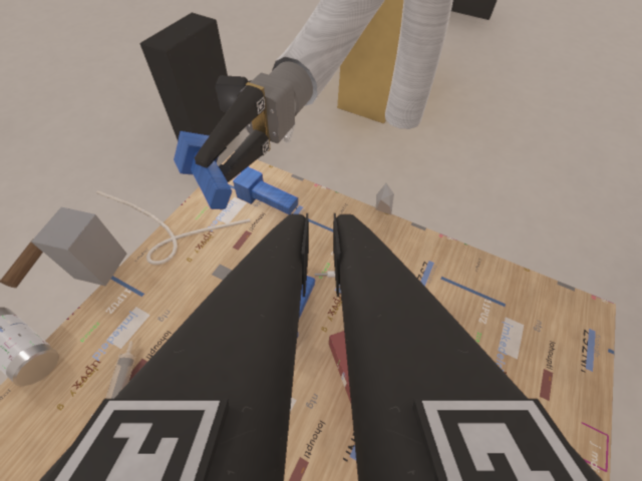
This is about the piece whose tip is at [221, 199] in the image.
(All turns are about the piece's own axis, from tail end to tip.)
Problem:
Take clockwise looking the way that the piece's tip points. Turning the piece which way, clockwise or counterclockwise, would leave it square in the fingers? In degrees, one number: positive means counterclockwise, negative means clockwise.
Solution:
-29
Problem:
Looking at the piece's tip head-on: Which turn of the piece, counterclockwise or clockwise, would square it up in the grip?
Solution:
counterclockwise
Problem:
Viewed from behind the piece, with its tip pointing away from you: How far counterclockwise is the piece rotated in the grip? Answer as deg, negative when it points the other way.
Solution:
+29
